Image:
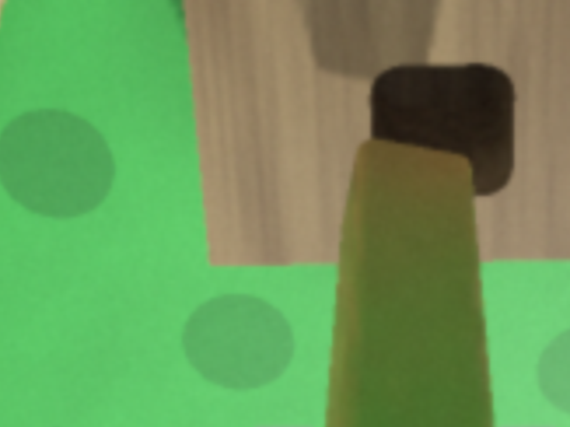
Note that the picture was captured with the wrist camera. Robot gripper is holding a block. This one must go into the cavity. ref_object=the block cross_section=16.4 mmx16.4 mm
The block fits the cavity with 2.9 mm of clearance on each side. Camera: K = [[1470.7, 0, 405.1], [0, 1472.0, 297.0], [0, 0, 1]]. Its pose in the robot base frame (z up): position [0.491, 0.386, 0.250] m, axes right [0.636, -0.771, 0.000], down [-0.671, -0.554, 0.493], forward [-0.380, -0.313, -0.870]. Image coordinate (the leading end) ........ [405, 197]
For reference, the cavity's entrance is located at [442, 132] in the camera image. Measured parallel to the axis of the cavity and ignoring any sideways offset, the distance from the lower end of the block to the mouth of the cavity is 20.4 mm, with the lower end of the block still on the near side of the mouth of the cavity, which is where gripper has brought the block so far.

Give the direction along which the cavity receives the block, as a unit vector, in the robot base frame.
[0.00, 0.00, -1.00]
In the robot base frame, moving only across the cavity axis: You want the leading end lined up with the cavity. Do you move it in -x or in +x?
+x
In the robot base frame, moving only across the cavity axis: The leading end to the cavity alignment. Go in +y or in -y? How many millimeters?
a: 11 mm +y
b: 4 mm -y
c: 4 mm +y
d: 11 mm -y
b
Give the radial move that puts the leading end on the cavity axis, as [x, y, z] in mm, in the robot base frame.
[4.6, -3.6, 0.0]
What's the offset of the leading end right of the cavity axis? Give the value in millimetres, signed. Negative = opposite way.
-6
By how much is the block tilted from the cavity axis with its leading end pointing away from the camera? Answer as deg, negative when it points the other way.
0
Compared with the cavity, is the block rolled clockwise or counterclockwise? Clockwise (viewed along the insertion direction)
clockwise
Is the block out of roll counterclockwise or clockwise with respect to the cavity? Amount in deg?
clockwise, 13 deg
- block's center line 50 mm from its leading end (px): [405, 389]
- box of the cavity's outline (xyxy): [368, 62, 515, 198]
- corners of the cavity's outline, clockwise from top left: [368, 65], [515, 62], [513, 196], [372, 198]
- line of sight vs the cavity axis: 23 deg
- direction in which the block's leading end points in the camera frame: [0.00, -0.49, 0.87]
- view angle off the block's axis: 26 deg
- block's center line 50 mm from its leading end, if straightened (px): [405, 389]
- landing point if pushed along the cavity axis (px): [405, 140]
